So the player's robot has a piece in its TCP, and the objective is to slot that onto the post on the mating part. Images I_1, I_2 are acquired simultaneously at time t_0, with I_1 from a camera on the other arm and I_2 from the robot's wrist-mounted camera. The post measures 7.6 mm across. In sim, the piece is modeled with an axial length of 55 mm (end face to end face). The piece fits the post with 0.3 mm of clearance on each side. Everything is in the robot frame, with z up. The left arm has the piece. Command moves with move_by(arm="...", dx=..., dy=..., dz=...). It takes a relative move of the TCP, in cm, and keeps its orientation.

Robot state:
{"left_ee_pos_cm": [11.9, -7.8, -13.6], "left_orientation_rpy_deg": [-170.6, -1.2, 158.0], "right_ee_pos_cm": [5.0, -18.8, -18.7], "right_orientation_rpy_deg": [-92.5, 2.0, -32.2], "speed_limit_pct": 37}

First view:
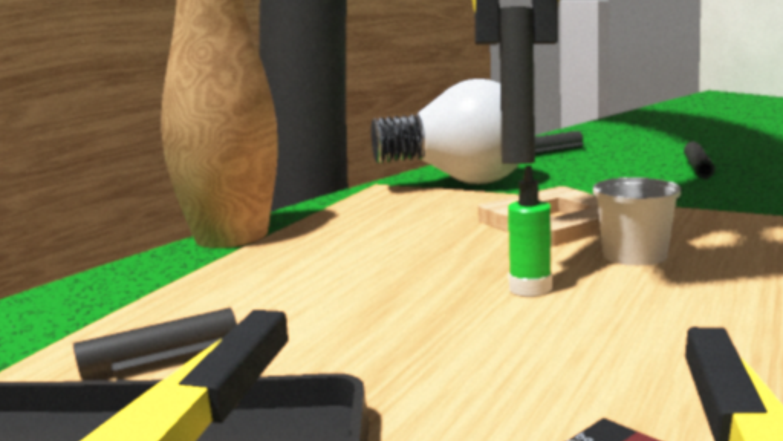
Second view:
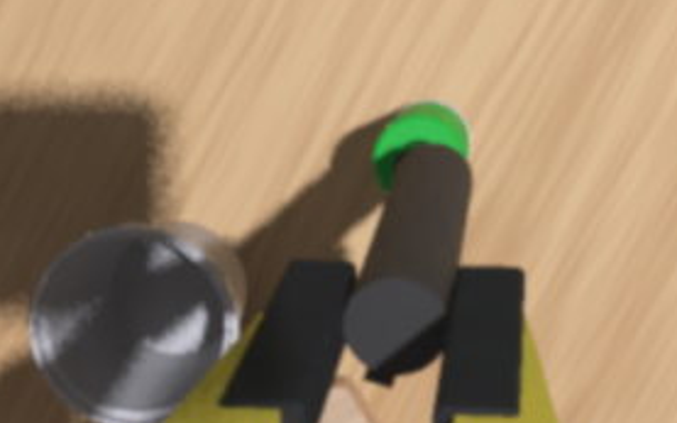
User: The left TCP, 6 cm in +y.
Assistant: move_by(arm="left", dx=0.0, dy=6.0, dz=0.0)
